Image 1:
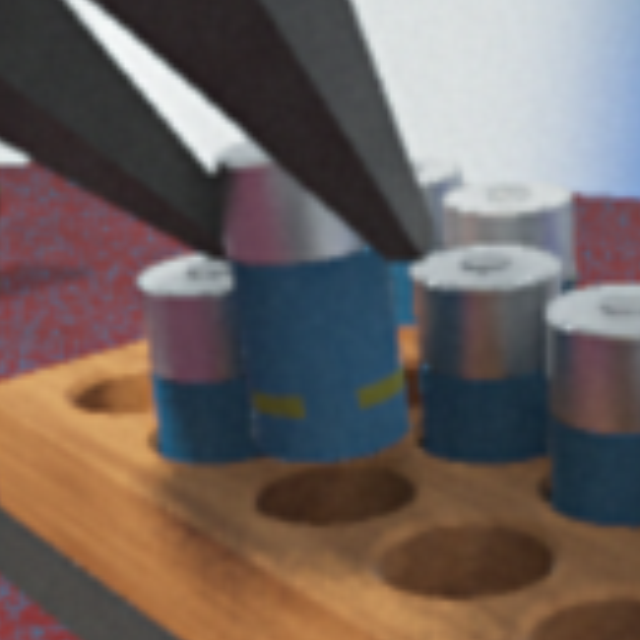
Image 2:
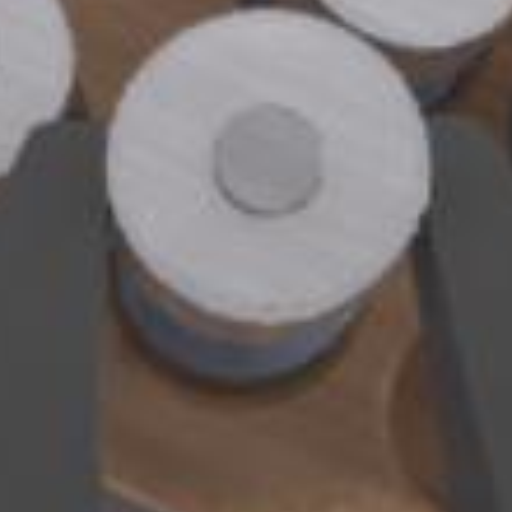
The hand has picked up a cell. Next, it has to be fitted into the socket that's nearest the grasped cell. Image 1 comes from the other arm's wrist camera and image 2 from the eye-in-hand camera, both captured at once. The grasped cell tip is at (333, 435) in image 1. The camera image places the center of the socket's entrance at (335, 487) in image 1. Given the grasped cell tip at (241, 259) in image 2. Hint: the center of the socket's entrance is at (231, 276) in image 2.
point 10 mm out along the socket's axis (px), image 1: (330, 432)
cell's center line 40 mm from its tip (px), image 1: (301, 203)
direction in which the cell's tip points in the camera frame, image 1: [0.15, 0.92, 0.37]
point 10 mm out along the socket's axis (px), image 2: (240, 262)
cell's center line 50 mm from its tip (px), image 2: (268, 162)
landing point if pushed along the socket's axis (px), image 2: (232, 272)
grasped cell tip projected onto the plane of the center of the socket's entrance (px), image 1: (337, 486)
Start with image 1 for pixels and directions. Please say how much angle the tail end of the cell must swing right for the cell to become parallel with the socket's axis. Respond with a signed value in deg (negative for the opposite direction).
3
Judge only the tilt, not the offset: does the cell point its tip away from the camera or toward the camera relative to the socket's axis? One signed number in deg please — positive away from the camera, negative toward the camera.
-2
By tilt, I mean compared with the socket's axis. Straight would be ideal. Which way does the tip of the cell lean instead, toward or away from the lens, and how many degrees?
Toward the lens, 2°
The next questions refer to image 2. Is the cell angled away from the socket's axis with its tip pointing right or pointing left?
right
